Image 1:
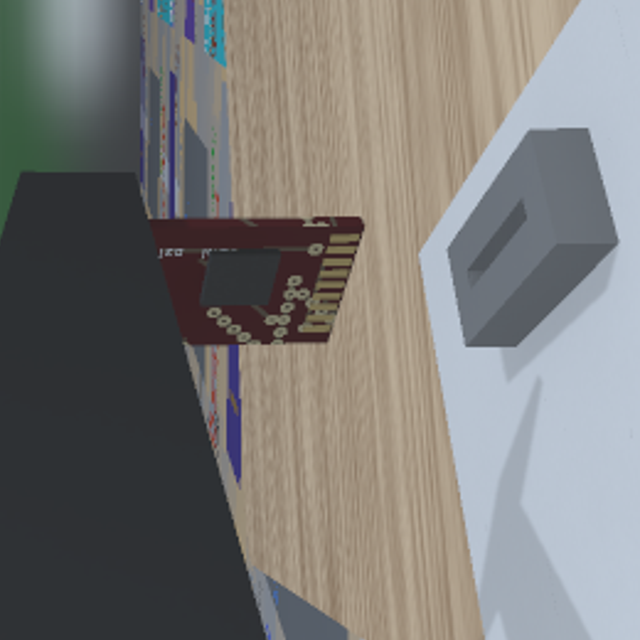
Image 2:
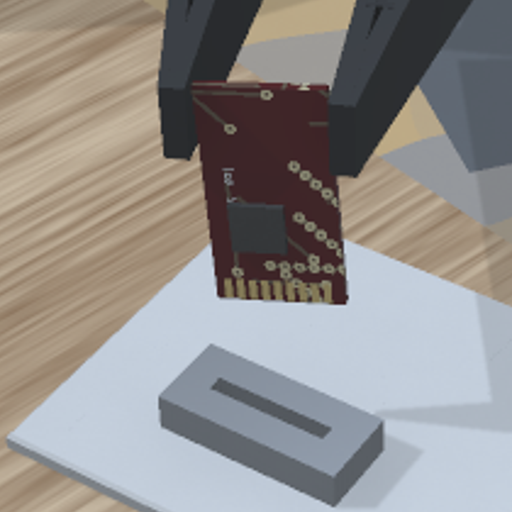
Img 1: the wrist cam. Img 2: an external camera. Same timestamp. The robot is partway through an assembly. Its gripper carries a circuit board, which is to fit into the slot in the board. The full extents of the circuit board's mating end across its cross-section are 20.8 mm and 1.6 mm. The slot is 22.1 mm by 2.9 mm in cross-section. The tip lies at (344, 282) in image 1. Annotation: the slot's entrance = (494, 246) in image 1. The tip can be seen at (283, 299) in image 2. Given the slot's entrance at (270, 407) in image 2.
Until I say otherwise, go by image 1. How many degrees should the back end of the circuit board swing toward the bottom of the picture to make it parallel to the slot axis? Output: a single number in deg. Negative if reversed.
0

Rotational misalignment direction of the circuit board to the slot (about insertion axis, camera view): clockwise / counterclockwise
counterclockwise

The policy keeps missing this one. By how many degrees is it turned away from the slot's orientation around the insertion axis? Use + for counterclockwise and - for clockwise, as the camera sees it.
22°

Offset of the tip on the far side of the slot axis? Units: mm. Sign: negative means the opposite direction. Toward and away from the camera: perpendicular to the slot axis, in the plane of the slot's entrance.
-2

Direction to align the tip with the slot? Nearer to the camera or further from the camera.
further

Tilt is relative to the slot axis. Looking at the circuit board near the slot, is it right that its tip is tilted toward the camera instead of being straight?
No

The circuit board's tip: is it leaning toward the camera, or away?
away

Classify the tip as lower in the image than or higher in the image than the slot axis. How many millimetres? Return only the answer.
lower, 4 mm

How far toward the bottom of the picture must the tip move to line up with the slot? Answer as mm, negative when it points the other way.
-4
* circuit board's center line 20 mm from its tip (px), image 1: (189, 284)
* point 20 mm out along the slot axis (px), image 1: (338, 247)
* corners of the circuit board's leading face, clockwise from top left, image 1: (362, 216), (366, 225), (328, 343), (325, 333)
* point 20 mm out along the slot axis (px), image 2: (266, 316)
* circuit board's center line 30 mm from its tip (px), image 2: (265, 138)
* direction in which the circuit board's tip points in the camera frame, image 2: [0.07, 0.84, 0.54]
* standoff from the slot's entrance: 20 mm
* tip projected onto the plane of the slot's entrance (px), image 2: (286, 389)
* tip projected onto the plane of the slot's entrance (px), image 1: (502, 281)
